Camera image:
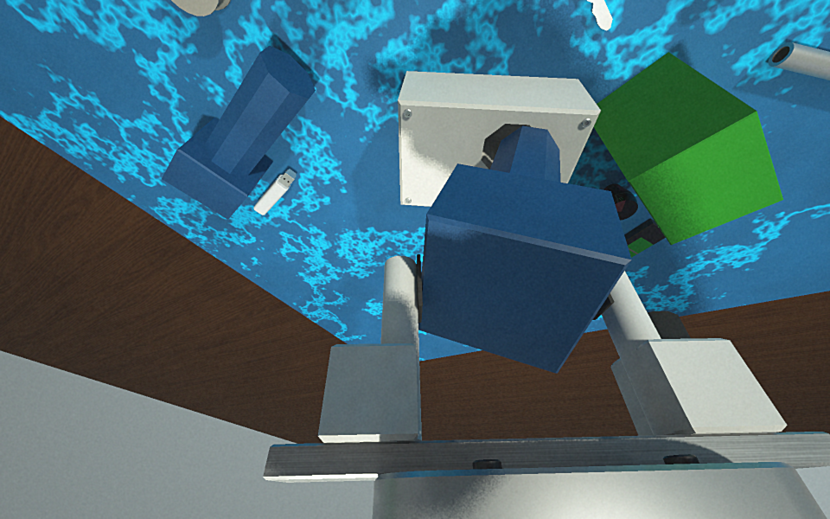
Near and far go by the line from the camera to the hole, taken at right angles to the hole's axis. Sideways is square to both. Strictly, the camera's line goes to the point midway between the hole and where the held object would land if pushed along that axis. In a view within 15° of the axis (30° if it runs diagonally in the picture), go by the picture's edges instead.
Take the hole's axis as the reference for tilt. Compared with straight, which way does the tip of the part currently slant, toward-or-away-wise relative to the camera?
Away from the camera

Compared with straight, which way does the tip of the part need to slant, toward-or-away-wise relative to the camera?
Toward the camera

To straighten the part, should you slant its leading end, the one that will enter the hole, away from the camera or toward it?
toward

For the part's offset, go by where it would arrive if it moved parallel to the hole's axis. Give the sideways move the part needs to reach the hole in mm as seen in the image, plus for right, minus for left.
-7.5 mm

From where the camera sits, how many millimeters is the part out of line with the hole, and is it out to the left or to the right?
7.5 mm, to the right

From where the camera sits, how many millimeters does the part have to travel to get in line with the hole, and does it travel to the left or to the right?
7.5 mm, to the left

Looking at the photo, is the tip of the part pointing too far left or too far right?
It's pointing too far right.
